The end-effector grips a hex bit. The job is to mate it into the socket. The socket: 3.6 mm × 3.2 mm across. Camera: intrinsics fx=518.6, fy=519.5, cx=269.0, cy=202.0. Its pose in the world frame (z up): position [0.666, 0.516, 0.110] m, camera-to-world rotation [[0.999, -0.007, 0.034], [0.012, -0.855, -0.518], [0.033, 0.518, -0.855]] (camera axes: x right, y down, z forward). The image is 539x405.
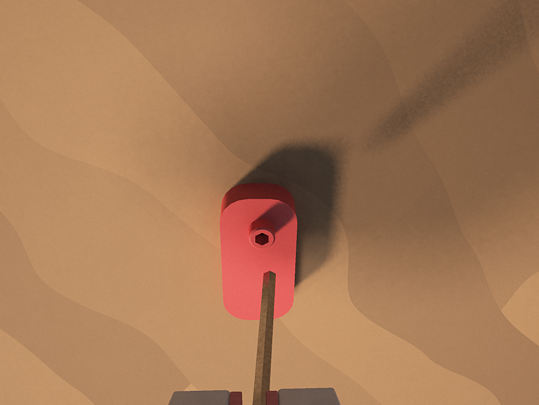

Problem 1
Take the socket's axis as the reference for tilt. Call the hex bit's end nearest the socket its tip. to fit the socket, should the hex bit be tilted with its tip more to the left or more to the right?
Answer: left
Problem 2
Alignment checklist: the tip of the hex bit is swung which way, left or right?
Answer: right
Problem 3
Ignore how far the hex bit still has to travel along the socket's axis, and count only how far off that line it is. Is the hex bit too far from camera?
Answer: Yes
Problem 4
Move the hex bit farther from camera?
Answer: No
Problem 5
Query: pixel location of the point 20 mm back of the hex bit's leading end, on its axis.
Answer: [264, 345]
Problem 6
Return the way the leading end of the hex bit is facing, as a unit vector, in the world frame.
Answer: [0.08, 0.05, -1.00]
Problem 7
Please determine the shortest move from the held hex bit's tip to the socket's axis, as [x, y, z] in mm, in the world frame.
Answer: [-1.6, 4.9, 0.0]
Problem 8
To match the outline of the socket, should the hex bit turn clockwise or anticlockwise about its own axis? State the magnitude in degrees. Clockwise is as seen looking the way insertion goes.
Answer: clockwise, 1°
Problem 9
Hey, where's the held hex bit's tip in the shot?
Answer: [269, 275]
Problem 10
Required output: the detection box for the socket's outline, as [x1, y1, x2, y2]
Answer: [255, 233, 268, 245]
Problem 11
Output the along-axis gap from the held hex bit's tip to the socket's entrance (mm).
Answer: 7.2 mm
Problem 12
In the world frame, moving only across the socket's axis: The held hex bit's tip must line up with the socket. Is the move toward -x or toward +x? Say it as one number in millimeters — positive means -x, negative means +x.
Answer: 1.6
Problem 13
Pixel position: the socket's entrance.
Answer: [262, 239]
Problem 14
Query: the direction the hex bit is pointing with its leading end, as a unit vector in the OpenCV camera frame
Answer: [0.05, -0.56, 0.83]
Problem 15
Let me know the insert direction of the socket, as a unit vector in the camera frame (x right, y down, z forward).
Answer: [-0.03, -0.52, 0.85]
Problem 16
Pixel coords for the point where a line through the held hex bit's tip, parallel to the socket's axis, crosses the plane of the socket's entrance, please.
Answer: [268, 256]
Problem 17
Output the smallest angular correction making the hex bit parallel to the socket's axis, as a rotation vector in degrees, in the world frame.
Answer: [-3, 5, 0]
